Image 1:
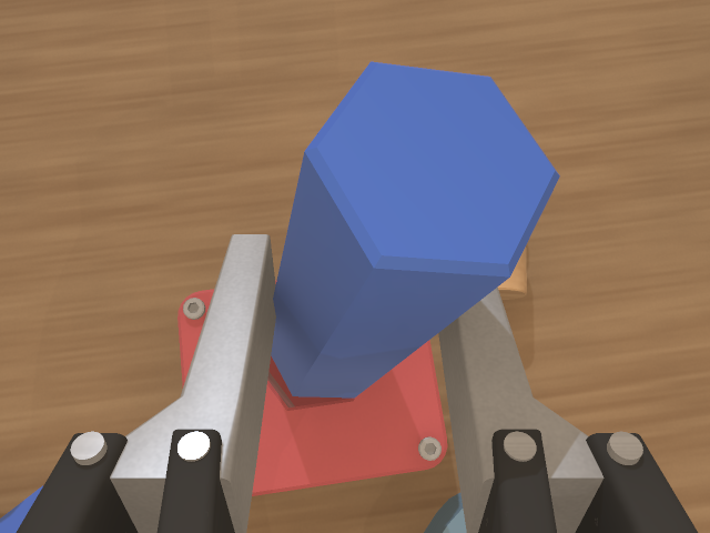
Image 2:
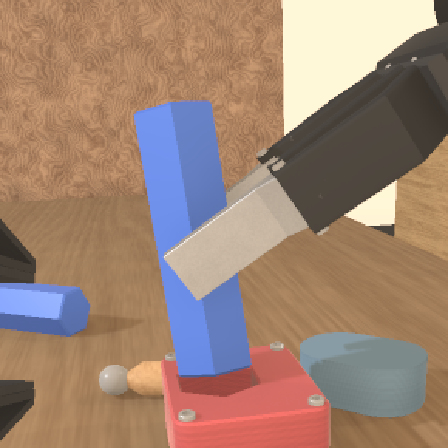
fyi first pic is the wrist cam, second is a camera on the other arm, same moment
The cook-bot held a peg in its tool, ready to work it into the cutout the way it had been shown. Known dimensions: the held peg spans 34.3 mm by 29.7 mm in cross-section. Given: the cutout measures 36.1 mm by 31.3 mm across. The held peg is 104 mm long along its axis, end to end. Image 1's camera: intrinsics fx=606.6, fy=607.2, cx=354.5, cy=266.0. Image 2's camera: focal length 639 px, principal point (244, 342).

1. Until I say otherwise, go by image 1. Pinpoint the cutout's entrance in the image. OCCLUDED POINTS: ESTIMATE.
(312, 348)
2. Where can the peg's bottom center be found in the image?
(324, 345)
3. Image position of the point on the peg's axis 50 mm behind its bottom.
(357, 291)
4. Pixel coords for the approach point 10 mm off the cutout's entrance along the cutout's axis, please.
(310, 344)
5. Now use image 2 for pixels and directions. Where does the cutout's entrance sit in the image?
(217, 378)
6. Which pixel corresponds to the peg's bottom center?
(216, 368)
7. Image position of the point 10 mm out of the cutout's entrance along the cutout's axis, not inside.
(216, 356)
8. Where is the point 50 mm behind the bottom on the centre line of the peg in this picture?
(196, 249)
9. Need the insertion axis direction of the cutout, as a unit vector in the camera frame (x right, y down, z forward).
[0.04, 0.94, 0.34]
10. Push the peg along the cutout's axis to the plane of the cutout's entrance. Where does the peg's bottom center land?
(216, 375)
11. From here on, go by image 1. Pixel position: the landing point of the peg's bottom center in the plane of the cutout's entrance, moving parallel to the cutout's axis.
(324, 346)
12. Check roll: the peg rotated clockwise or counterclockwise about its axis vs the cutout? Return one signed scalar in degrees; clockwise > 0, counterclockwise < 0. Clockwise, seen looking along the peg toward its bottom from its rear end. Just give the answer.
9
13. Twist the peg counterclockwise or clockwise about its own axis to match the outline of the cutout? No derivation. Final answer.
Counterclockwise
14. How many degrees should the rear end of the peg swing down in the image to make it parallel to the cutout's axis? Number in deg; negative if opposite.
6
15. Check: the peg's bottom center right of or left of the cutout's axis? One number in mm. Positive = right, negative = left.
3.4
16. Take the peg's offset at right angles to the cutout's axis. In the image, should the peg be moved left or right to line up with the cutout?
Left
